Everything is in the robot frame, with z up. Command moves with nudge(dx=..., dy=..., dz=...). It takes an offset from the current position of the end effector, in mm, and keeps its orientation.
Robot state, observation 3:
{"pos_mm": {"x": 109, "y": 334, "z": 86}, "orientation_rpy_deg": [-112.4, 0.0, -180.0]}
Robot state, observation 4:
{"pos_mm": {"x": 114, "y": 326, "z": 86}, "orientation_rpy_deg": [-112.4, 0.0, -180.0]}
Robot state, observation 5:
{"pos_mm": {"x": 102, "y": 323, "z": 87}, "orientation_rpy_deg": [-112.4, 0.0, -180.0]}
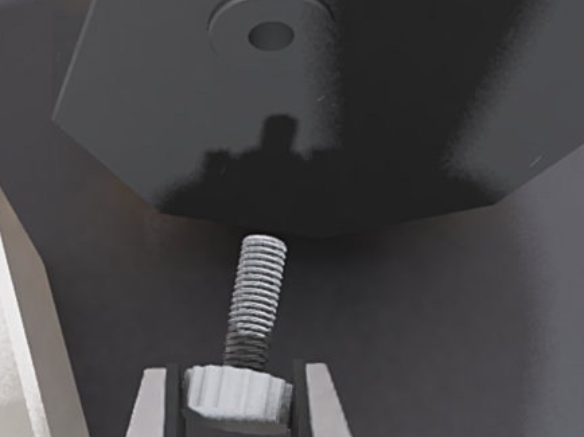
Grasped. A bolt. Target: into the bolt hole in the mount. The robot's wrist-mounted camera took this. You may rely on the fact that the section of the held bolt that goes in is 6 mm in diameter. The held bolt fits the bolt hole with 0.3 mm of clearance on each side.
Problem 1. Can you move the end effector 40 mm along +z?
nudge(dx=0, dy=0, dz=40)
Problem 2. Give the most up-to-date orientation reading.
[-112.4, 0.0, -180.0]
